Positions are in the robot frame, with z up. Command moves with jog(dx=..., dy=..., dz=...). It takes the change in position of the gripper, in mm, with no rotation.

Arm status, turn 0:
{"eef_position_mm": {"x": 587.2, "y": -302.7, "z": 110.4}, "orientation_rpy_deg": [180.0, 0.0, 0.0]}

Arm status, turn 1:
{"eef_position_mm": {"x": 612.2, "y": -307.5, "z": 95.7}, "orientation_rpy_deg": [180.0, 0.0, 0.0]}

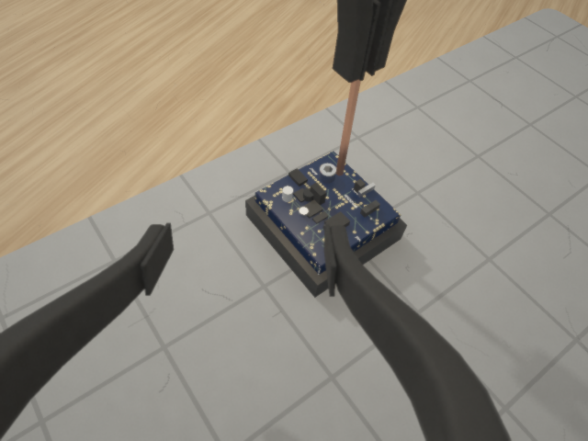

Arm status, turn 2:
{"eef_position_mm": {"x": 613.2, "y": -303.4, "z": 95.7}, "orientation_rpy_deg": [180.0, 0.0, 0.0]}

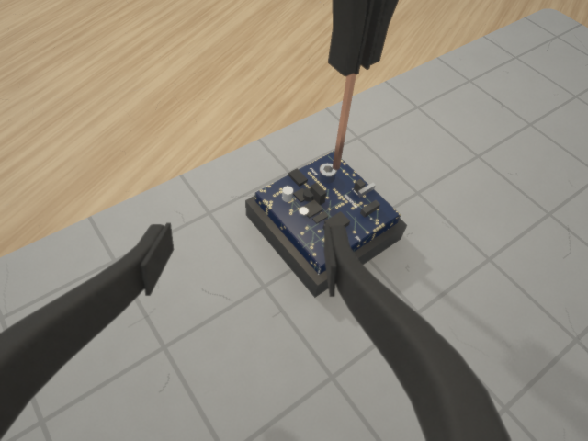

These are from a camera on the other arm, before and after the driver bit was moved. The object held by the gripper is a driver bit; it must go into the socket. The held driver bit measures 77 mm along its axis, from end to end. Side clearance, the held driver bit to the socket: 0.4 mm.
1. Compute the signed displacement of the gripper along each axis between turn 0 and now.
{"x": 26.0, "y": -0.7, "z": -14.7}
